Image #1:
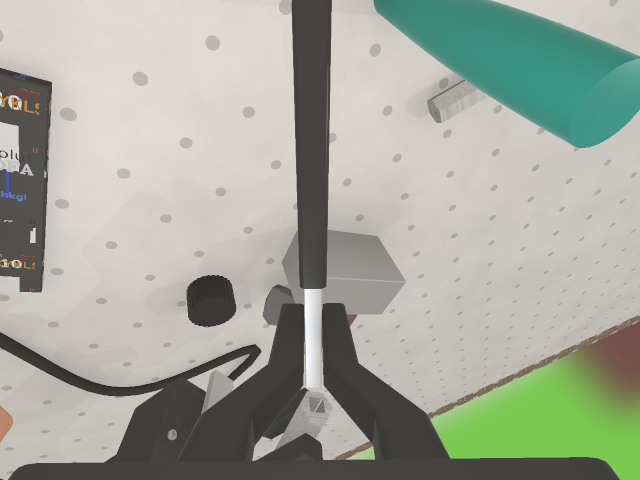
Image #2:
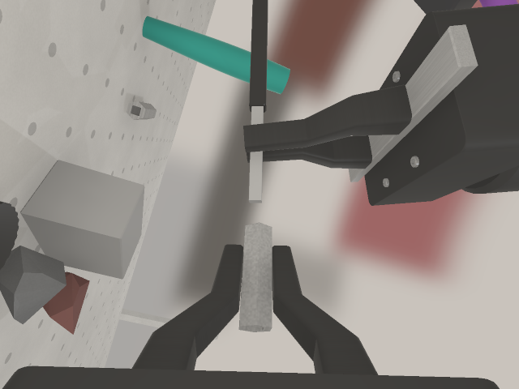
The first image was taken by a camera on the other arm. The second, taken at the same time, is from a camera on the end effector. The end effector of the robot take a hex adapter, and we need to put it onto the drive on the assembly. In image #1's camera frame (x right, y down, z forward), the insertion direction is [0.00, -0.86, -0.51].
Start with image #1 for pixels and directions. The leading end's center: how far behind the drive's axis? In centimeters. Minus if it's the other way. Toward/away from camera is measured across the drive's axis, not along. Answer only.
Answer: -0.2

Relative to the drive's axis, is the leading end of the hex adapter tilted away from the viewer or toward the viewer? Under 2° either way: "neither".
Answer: neither

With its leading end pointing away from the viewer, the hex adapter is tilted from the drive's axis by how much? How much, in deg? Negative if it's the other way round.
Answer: 1

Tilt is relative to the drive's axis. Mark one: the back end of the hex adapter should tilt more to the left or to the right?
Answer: right

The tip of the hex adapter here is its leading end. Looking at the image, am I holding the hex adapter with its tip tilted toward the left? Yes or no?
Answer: No

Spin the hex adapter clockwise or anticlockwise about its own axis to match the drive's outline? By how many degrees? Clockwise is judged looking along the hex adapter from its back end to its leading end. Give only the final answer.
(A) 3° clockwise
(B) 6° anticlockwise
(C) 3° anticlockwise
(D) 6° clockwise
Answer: B
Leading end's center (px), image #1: x=316, y=405
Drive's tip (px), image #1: x=313, y=380
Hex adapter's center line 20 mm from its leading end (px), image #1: x=301, y=431
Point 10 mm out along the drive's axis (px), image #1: x=313, y=396
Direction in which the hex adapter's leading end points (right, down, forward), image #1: [0.35, -0.81, -0.47]
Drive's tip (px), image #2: x=255, y=201
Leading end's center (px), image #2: x=258, y=229
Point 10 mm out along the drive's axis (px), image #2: x=254, y=221
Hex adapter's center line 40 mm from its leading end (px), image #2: x=255, y=315
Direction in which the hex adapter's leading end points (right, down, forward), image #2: [0.03, -0.82, 0.57]
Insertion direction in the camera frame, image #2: [0.02, -0.97, 0.25]
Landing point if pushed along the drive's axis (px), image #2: x=258, y=202
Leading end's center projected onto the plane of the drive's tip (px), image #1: x=317, y=384

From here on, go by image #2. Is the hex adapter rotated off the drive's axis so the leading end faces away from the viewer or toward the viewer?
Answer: Away

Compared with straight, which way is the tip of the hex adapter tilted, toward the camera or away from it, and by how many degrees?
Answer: Away from the camera, 21°
